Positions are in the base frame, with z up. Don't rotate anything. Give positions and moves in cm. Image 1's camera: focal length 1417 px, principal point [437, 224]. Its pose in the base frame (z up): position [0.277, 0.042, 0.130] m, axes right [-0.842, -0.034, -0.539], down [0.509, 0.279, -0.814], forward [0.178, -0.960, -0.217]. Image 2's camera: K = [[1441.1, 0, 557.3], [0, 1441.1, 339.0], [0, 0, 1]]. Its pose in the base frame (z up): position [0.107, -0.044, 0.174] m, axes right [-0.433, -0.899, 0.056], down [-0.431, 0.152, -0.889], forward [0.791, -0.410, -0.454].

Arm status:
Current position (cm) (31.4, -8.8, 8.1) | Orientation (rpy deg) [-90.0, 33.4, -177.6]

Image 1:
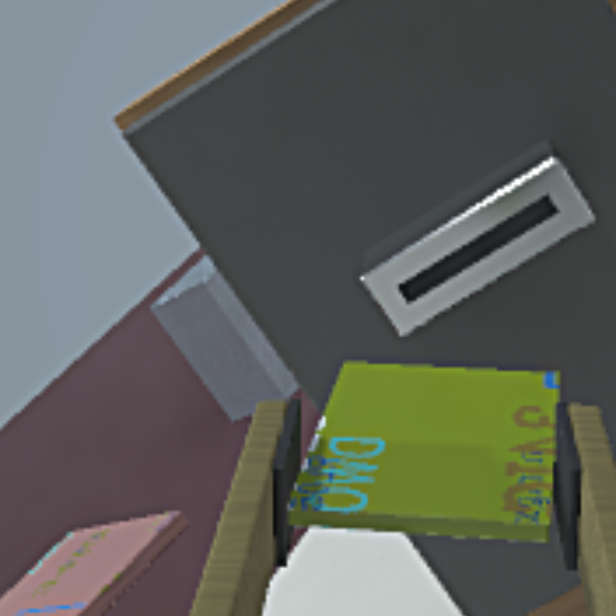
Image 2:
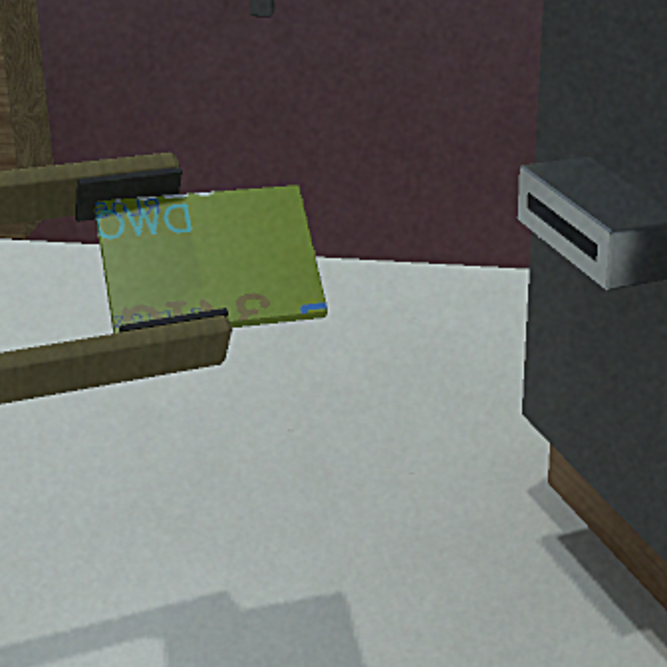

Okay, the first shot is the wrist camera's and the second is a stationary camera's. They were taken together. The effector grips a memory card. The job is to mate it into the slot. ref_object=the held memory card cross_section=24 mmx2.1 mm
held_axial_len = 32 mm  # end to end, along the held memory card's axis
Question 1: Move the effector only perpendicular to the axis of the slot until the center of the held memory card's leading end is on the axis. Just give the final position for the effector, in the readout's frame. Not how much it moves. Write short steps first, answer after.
Now at (31.4, -8.8, 8.1)
Move by (-0.5, 0.0, 0.0)
x: 31.4 - 0.5 = 30.9
y: -8.8 + 0.0 = -8.8
z: 8.1 + 0.0 = 8.1
So: (30.9, -8.8, 8.1)
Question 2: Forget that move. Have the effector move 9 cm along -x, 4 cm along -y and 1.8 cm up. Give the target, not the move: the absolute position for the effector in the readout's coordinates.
(22.4, -12.8, 9.9)
